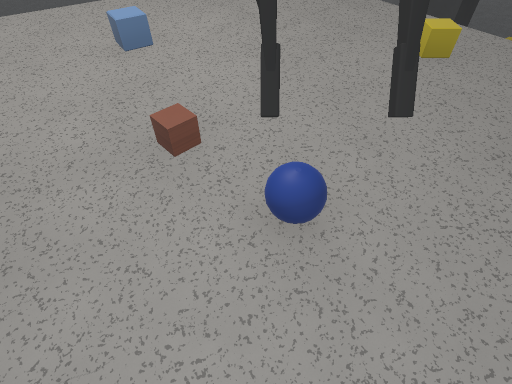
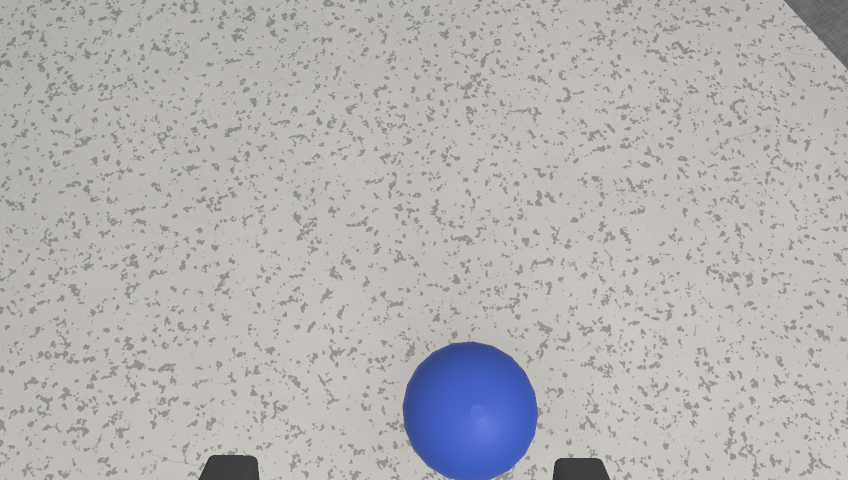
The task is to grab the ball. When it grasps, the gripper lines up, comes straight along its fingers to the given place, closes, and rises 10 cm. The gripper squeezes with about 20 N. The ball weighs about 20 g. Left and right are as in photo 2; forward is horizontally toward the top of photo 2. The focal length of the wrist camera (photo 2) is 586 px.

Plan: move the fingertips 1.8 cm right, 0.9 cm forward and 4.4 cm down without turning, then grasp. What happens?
It's held firmly, and lifts cleanly.

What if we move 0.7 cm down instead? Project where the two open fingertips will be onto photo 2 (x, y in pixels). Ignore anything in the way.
[267, 470] and [544, 472]

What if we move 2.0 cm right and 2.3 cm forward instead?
[357, 364] and [635, 367]

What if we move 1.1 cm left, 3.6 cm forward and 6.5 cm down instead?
[281, 332] and [467, 334]
